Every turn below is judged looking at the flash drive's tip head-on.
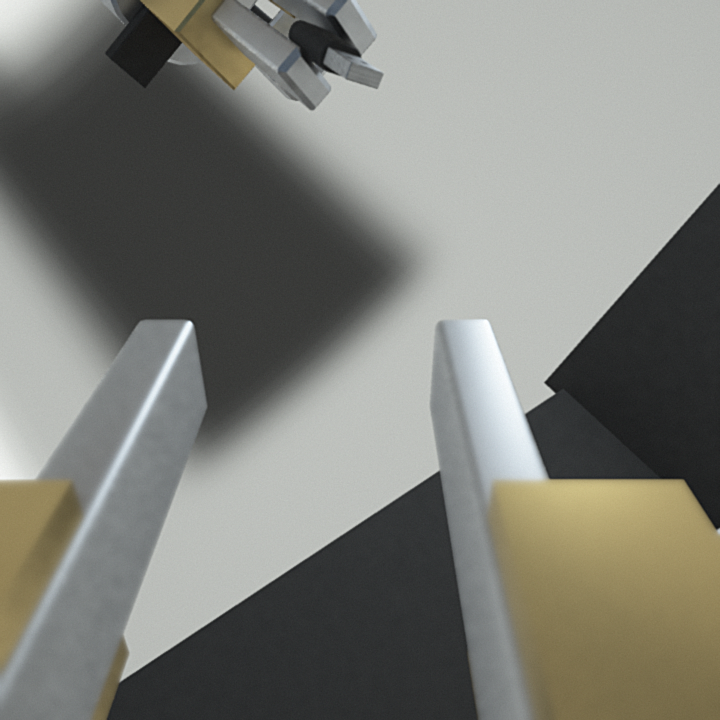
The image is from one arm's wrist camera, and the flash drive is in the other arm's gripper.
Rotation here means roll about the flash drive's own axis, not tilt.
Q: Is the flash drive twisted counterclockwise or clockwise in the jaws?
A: Counterclockwise
